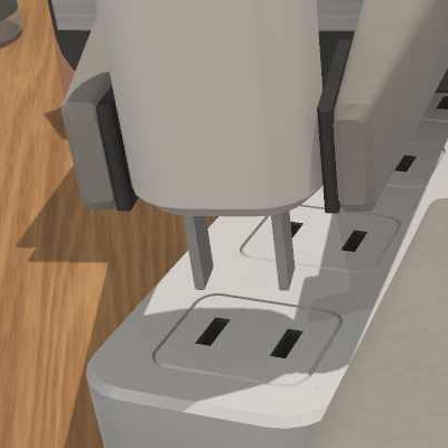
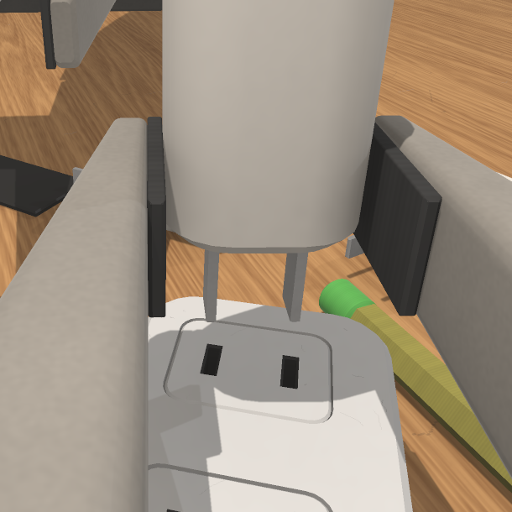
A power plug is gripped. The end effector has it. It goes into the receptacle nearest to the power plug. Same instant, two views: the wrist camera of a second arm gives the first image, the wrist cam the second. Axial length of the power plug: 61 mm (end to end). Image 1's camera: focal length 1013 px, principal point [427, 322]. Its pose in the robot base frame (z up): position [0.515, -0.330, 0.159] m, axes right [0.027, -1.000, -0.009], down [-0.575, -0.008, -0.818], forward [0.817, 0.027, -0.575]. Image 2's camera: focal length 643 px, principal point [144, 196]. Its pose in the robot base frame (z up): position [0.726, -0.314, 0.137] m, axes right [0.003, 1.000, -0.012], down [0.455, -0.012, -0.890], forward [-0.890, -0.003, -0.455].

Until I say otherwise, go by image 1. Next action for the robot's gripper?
Twist the power plug 14 deg clockwise, as seen from its rear end. Move the power plug 0.6 mm left. Then slide it straight in.
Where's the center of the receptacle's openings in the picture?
[249, 337]
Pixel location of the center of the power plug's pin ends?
[246, 280]
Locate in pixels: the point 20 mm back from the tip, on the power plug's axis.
[230, 161]
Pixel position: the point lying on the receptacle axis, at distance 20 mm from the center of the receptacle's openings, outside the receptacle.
[234, 227]
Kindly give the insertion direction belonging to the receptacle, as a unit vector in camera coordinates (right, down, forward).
[0.01, 0.82, 0.58]
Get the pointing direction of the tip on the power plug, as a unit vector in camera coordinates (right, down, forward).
[0.01, 0.82, 0.58]
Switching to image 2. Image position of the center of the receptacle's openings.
[250, 365]
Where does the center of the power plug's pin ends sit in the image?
[249, 310]
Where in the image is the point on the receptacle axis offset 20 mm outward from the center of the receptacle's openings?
[258, 262]
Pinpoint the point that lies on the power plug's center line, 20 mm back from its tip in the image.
[258, 196]
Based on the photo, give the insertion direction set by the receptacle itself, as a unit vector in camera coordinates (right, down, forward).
[0.01, 0.89, 0.46]
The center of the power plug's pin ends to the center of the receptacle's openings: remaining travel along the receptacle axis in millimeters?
10.9 mm
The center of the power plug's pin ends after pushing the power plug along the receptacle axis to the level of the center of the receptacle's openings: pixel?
[245, 364]
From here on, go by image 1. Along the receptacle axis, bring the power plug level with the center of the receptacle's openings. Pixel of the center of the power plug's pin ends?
[253, 338]
